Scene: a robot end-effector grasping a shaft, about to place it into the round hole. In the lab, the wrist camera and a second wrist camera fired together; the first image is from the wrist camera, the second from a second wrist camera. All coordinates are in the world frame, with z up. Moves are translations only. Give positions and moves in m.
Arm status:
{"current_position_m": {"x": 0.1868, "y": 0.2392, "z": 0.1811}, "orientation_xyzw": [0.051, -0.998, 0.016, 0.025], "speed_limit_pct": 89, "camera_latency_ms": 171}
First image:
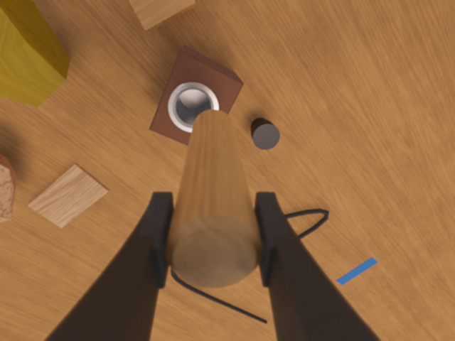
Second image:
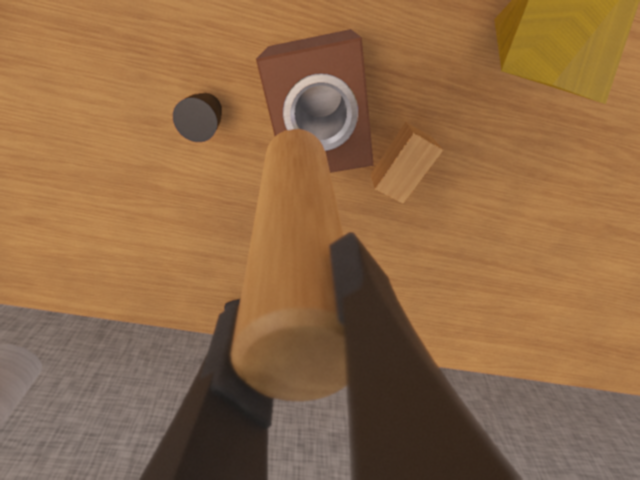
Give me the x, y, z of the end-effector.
{"x": 0.1868, "y": 0.2392, "z": 0.1811}
